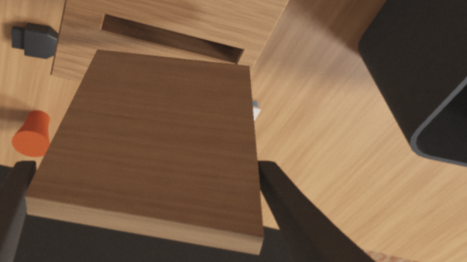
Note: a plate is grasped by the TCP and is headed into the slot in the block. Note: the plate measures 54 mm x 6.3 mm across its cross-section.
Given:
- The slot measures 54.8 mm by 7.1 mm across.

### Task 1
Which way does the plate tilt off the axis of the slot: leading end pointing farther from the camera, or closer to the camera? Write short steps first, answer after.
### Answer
Leading end at (170, 64)
50 mm back along its center line: (151, 158)
If it were straight, that would be at (176, 169)
The difference has a component of 9.8 px closer to the camera
At about 2.6 px/mm, that's 9.8 / 2.6 = 3.8 mm
Its rear end leans asin(3.8 / 50) = 4° that way, so its leading end points farther from the camera
Final answer: Farther
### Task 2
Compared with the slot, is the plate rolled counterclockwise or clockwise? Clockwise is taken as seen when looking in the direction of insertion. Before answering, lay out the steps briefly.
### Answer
Across its leading end, its midline runs from (97, 56) to (247, 73)
Matched to the slot, that would run from (99, 41) to (242, 88)
So it's rolled about 14° counterclockwise
Final answer: Counterclockwise
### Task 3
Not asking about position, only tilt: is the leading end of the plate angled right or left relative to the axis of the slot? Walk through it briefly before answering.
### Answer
Leading end at (170, 64)
50 mm back along its center line: (151, 158)
If it were straight, that would be at (176, 169)
The difference has a component of 23.8 px left
At about 3.75 px/mm, that's 23.8 / 3.75 = 6.3 mm
Its rear end leans asin(6.3 / 50) = 7° that way, so its leading end points right
Final answer: Right
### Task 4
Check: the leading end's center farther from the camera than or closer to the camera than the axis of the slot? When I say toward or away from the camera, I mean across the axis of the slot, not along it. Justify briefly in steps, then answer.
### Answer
Leading end at (170, 64), slot at (171, 40)
Gap along the axis ≈ 15.1 mm
Pushed straight in, it lands at (169, 42)
Its miss has a component of 2.3 px farther from the camera
Scale that way ≈ 2.22 px/mm
Offset = 2.3 / 2.22 = 1.0 mm
Final answer: Farther
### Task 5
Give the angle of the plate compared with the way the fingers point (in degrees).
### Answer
17 degrees
